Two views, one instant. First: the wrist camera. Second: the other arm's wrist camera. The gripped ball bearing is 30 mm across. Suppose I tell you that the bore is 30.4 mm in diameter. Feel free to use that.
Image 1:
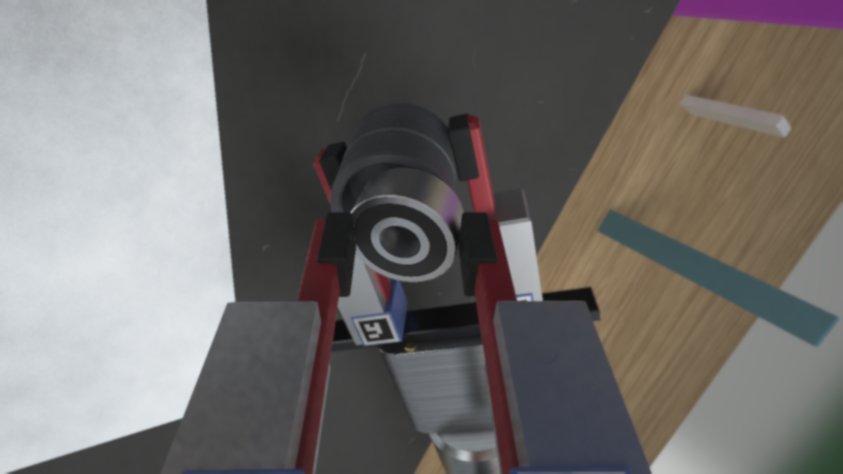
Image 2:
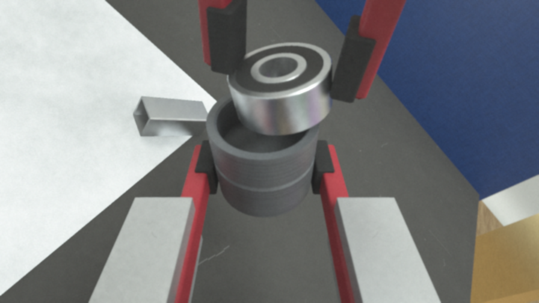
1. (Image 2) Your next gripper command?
Swing the gripped ball bearing's back end 9 deg right, pivoting on its leading end. Shift the gripped ball bearing 7 mm left and 1 mm towards the camera. Then push it straight in.
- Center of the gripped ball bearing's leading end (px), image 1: (411, 213)
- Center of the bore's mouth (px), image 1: (391, 208)
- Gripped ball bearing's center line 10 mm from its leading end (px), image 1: (402, 236)
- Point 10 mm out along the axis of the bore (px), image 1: (387, 230)
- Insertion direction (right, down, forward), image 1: [0.09, -0.66, 0.74]
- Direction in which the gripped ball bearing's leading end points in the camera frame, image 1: [0.24, -0.65, 0.72]
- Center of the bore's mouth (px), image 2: (262, 117)
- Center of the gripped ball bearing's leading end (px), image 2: (283, 103)
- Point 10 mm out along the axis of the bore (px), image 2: (261, 91)
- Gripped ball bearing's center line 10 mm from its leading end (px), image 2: (279, 75)
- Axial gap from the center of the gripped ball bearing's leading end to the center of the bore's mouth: 5 mm
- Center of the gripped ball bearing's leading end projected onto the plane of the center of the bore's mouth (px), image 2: (283, 115)
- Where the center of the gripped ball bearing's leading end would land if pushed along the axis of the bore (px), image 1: (412, 202)
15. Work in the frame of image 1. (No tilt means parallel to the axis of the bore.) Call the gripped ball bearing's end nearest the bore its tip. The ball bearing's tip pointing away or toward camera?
toward
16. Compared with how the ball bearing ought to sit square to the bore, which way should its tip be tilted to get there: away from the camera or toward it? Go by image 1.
Away from the camera
